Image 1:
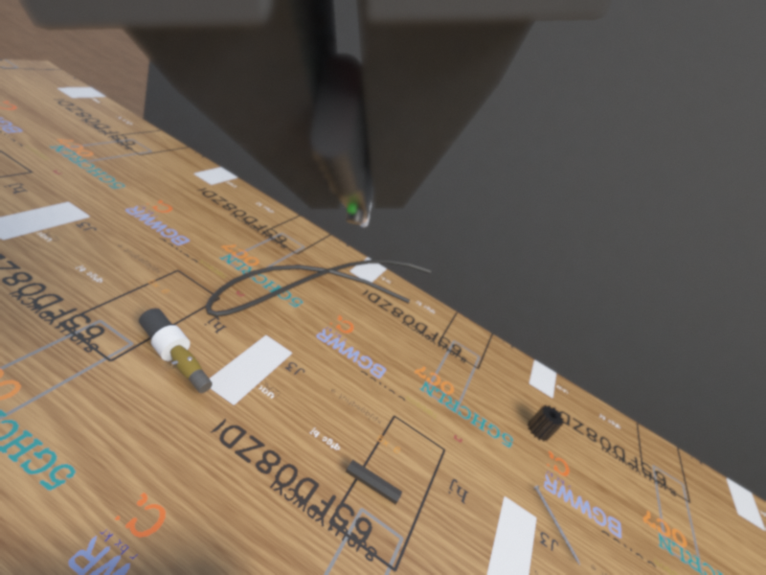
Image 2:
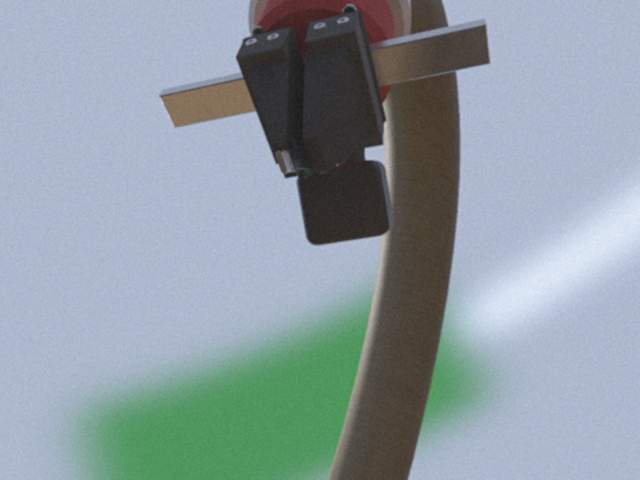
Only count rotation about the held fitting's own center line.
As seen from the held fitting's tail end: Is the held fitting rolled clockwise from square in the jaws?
yes
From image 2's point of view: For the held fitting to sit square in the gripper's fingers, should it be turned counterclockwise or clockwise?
clockwise
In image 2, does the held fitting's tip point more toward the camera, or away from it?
toward
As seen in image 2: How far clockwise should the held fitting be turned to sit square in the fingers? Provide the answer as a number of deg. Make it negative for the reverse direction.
10
